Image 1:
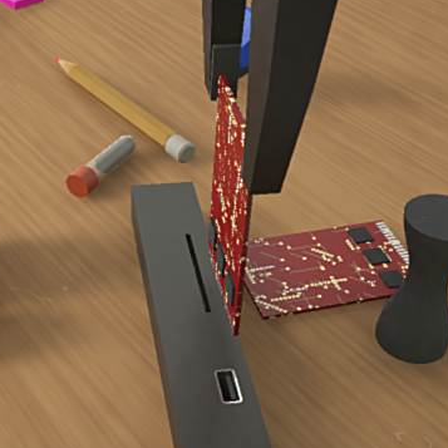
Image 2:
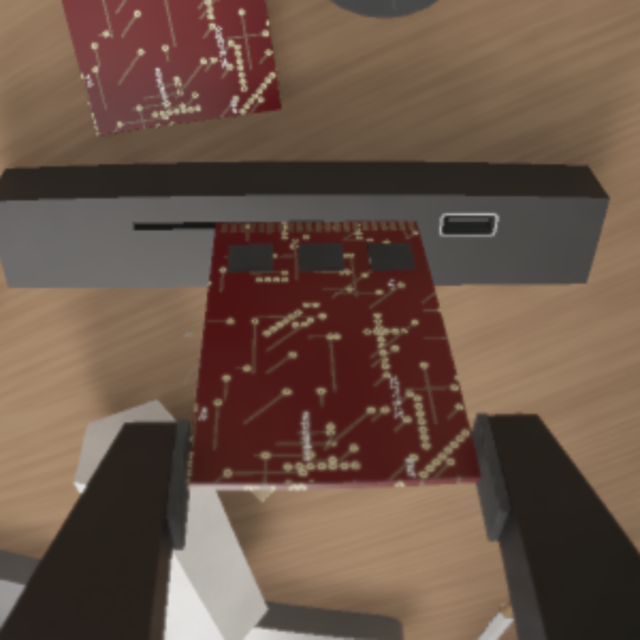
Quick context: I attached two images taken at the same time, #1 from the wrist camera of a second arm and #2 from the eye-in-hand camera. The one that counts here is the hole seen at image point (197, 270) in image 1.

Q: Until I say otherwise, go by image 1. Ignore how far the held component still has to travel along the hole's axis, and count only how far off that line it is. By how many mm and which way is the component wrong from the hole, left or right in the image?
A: 9.1 mm right
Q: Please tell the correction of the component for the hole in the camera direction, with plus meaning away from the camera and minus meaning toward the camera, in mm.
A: +18.1 mm
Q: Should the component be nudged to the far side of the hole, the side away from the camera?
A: Yes
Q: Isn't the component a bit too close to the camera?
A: Yes
